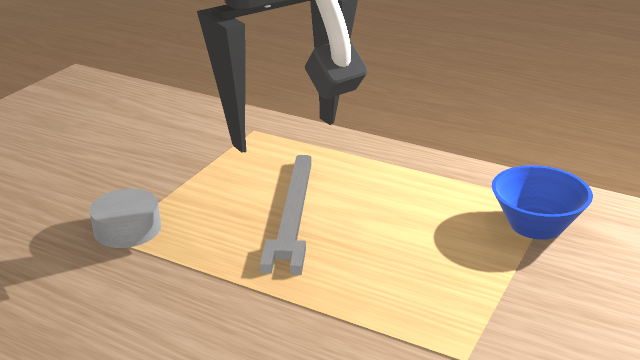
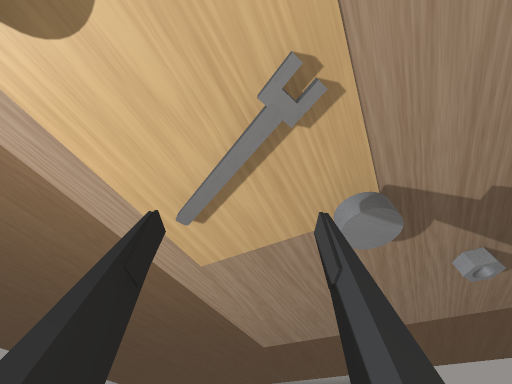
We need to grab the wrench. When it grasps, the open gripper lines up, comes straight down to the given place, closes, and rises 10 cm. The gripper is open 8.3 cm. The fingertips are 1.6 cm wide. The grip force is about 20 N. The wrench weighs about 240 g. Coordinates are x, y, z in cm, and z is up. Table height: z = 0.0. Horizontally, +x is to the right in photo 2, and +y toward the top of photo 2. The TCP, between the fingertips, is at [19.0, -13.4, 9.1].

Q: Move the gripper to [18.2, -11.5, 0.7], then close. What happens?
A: A finger hits the wrench on the way in.

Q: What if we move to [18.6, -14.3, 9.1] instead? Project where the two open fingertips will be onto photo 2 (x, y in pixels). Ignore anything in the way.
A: [159, 231] and [306, 233]

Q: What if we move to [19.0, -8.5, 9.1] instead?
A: [129, 132] and [337, 133]

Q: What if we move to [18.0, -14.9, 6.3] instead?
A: [167, 207] and [288, 209]

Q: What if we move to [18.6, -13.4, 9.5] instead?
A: [151, 226] and [309, 228]

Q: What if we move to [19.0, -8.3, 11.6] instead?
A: [87, 159] and [363, 161]

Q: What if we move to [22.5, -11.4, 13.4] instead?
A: [205, 271] and [466, 275]

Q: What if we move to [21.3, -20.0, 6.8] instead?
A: [222, 259] and [325, 260]

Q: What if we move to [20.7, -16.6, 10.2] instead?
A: [197, 273] and [339, 275]
